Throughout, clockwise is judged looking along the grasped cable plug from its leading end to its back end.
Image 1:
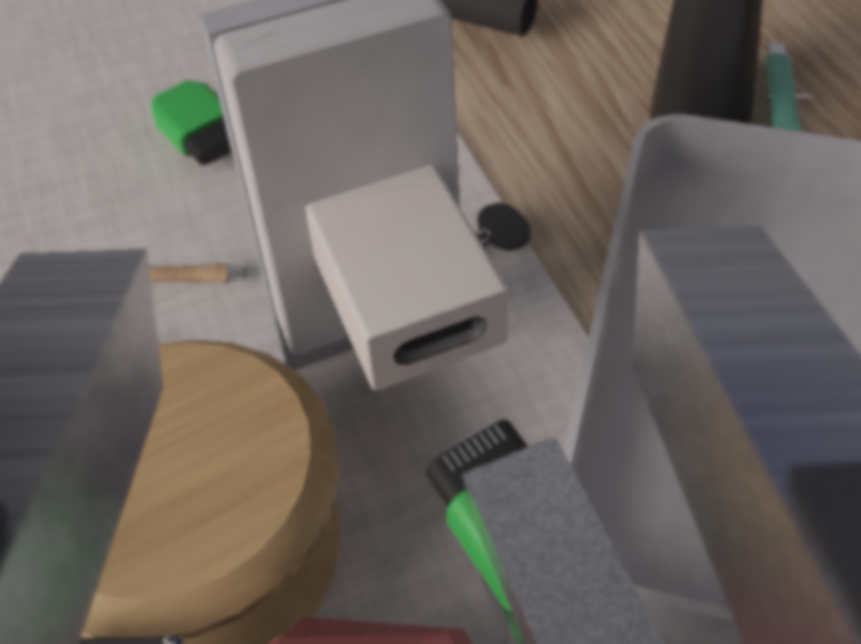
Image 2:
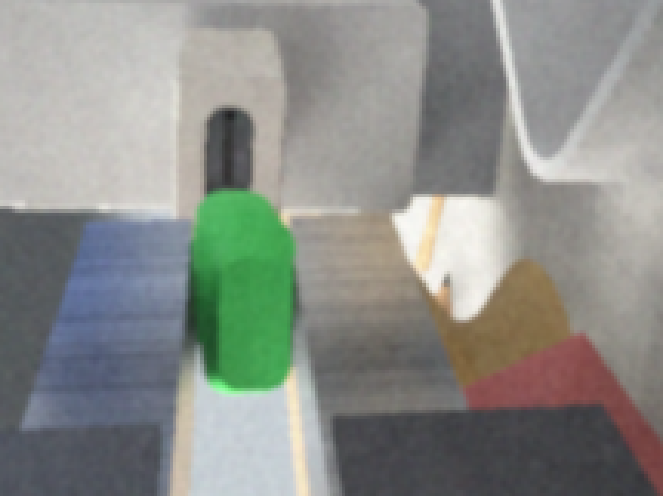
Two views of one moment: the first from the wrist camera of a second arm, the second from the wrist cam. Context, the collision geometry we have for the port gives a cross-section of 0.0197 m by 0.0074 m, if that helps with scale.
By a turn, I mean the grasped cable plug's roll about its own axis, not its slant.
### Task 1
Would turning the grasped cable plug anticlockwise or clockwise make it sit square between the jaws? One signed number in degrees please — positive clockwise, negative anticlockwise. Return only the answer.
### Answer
3
